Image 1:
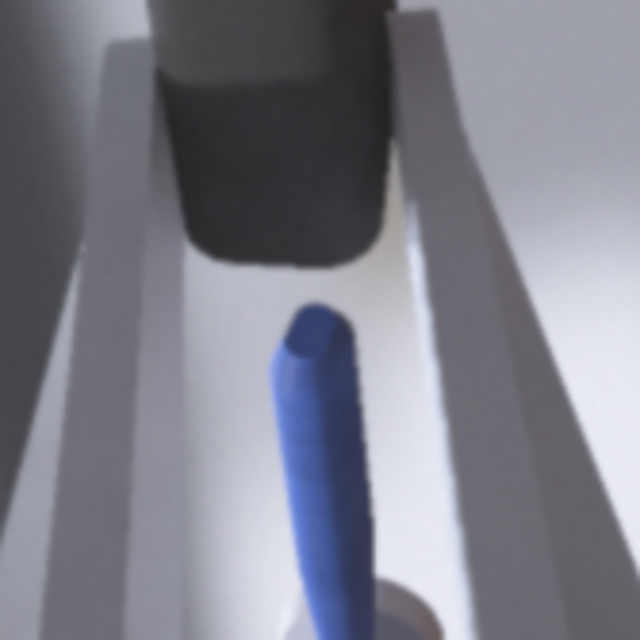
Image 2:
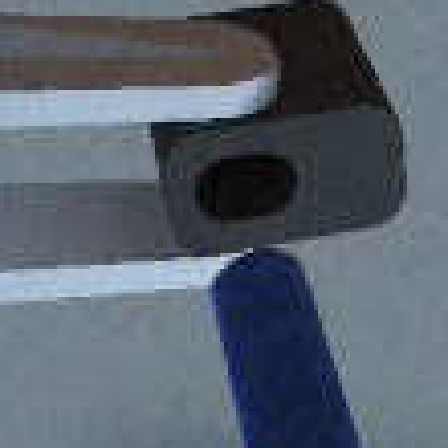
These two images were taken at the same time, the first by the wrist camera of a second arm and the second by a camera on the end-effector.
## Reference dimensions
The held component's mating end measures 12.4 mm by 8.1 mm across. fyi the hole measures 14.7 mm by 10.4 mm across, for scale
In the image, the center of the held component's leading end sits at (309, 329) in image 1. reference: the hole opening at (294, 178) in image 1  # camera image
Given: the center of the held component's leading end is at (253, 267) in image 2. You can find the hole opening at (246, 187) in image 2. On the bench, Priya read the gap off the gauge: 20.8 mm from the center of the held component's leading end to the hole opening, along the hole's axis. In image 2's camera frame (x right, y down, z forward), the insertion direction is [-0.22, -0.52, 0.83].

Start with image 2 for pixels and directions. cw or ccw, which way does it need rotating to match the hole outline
cw

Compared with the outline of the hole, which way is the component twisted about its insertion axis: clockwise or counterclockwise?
It's twisted counterclockwise.
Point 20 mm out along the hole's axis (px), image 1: (309, 307)
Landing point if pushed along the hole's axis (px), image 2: (231, 187)

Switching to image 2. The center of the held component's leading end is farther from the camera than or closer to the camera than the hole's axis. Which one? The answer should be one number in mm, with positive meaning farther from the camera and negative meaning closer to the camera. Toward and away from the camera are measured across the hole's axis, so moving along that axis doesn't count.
-1
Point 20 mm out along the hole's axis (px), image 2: (268, 263)
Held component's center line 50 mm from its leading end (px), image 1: (342, 594)
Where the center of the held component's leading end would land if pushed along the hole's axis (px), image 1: (294, 194)
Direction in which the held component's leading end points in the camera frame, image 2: [-0.21, -0.52, 0.83]
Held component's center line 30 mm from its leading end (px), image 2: (291, 407)
